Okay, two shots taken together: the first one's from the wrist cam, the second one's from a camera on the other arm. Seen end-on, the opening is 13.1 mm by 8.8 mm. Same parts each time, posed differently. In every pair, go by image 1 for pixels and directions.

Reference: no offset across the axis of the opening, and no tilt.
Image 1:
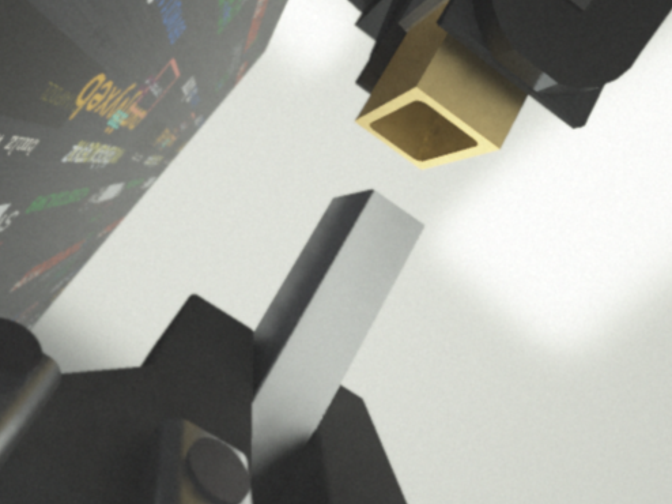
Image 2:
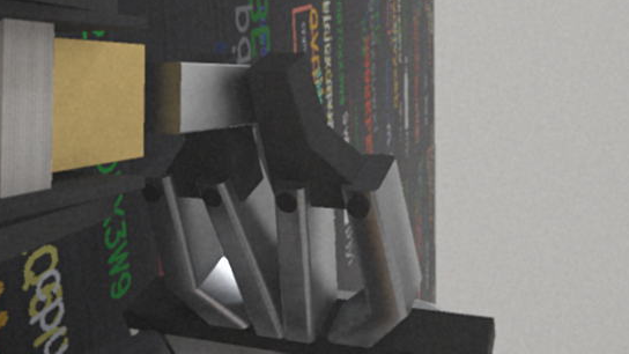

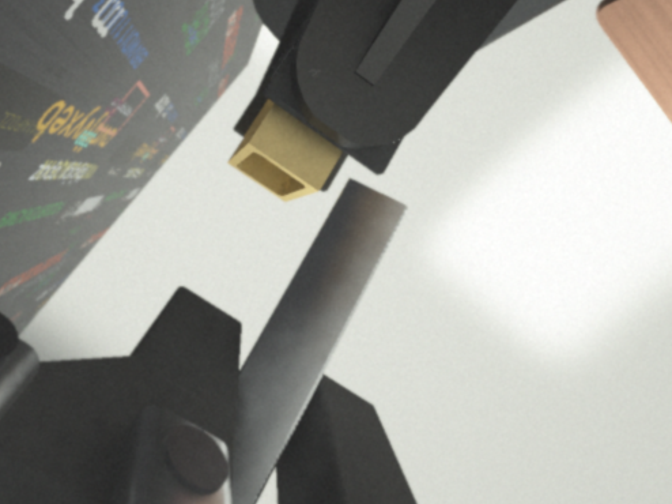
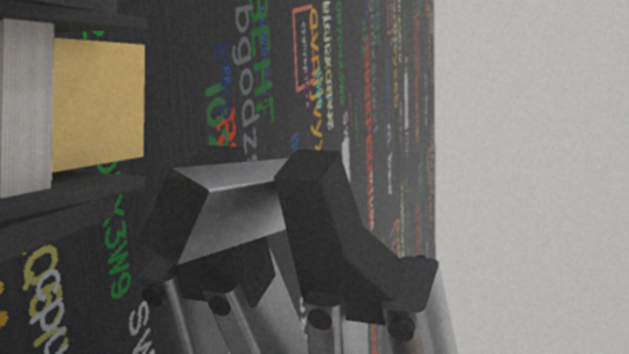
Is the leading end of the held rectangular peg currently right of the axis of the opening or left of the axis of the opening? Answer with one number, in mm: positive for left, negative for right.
-14

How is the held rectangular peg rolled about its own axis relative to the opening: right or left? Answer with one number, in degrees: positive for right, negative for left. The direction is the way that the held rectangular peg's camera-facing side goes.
-23

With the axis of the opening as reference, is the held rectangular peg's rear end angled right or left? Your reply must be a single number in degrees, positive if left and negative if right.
0

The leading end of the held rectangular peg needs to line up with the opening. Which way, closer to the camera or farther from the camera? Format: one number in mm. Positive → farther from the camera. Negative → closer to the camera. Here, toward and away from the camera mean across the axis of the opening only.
13

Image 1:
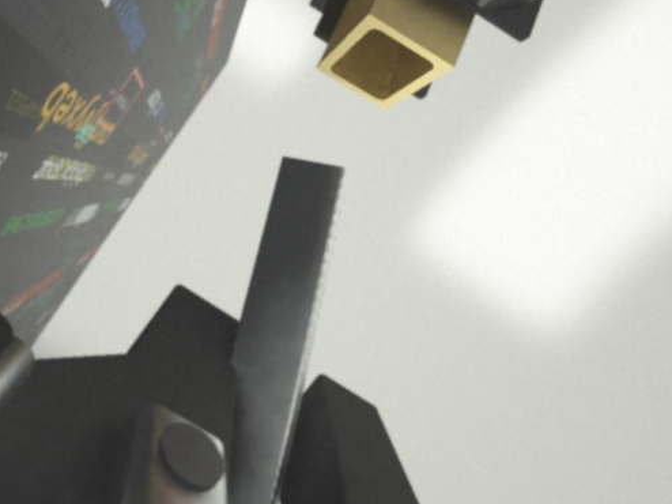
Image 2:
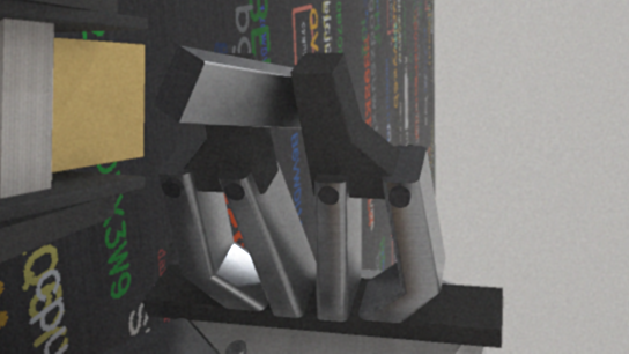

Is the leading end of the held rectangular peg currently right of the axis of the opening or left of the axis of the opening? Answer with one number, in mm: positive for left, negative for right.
1

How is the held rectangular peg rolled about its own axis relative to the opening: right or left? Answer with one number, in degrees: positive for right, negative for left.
-25

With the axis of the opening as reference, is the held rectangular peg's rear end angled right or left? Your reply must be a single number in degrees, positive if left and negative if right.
-10

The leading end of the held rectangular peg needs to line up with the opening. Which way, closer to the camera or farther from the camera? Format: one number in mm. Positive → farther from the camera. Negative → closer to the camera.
-2

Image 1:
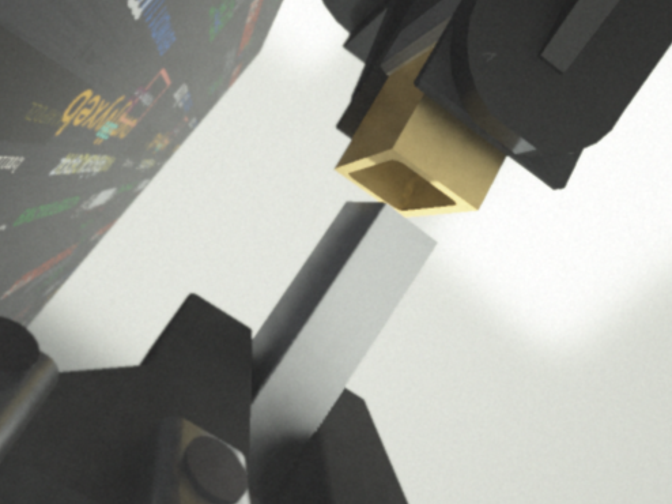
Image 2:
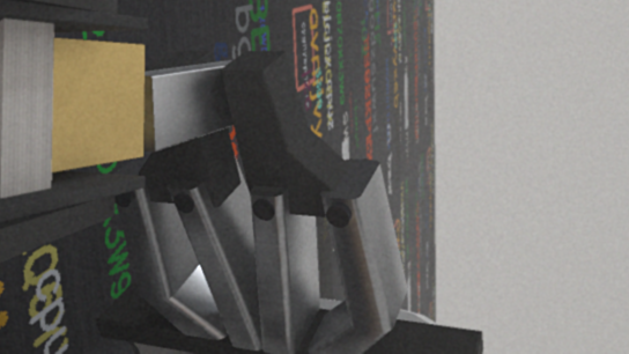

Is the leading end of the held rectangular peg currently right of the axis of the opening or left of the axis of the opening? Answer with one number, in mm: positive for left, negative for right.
-1

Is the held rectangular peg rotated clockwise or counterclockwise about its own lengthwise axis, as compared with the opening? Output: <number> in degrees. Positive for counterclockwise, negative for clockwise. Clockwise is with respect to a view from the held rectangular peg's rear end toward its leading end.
1

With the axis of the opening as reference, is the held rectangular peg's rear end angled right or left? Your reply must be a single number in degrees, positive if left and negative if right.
4

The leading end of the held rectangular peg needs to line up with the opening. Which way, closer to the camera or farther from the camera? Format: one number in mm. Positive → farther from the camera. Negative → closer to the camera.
2
